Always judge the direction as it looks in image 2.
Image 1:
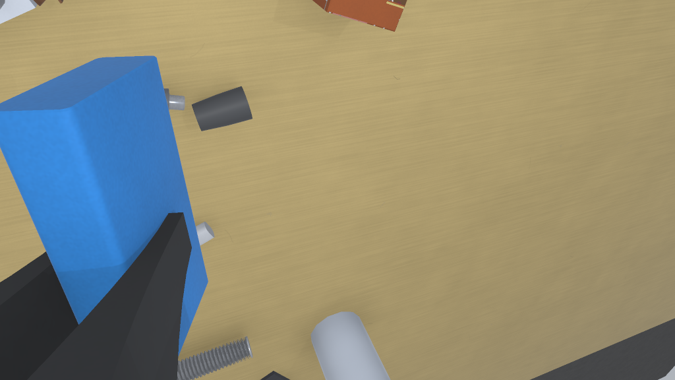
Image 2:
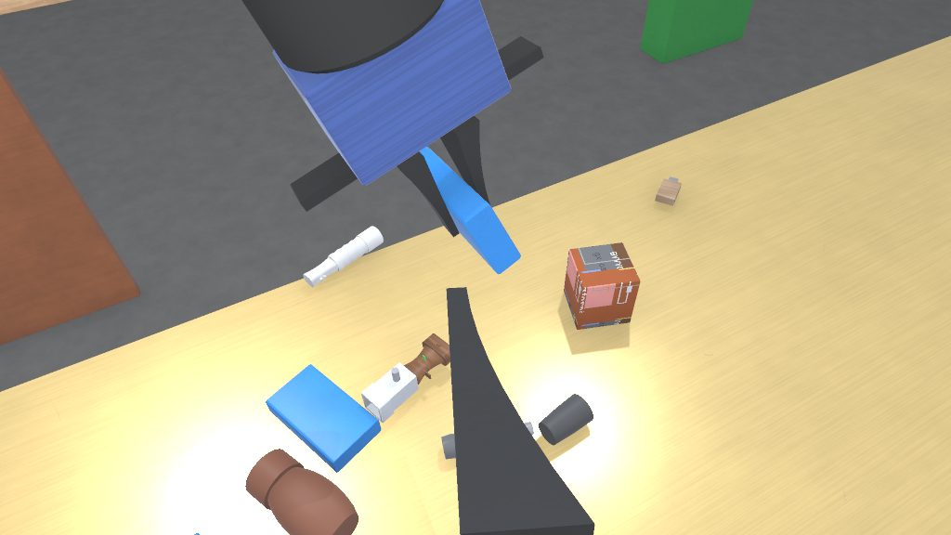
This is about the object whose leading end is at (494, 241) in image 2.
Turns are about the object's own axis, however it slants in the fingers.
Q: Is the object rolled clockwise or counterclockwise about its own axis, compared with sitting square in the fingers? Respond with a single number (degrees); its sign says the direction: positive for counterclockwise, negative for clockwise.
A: 5

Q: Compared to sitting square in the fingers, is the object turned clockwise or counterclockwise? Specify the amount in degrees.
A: Counterclockwise, 5°
